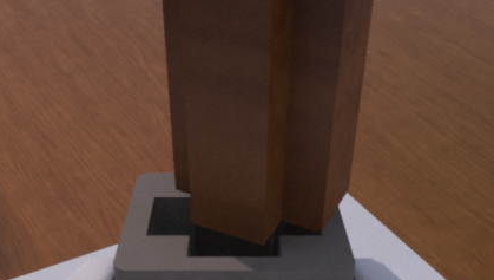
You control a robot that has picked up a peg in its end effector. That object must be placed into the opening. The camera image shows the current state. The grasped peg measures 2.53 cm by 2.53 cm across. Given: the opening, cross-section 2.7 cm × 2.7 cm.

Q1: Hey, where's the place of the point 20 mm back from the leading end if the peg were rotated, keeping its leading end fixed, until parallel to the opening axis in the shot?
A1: (265, 69)
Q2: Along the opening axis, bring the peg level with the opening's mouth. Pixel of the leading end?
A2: (261, 208)
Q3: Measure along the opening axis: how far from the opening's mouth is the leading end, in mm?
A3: 2.7 mm
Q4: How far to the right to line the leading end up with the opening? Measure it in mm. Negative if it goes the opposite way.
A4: -4.5
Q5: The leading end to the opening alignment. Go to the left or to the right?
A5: Left
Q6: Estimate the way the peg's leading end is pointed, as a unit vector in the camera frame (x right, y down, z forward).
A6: [0.01, 0.73, 0.68]
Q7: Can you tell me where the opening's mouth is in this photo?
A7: (233, 215)
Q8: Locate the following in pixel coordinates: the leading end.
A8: (261, 193)
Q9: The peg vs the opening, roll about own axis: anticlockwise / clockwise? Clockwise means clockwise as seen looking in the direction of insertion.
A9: Clockwise
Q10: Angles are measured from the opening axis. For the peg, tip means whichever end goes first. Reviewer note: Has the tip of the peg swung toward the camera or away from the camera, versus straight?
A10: The tip has swung 11° away from the camera.
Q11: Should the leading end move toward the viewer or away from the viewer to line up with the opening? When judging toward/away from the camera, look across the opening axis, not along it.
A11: Toward
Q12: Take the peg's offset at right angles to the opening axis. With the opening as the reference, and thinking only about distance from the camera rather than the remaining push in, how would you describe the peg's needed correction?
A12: Closer to the camera
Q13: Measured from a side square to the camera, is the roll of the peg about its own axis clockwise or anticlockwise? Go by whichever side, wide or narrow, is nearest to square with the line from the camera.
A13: Clockwise
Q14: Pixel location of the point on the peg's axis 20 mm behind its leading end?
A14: (265, 79)
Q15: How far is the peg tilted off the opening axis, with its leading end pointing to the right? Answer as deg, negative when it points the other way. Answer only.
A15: 0
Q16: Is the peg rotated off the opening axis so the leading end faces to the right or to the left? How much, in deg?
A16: 0°
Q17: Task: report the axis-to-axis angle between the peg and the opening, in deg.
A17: 11
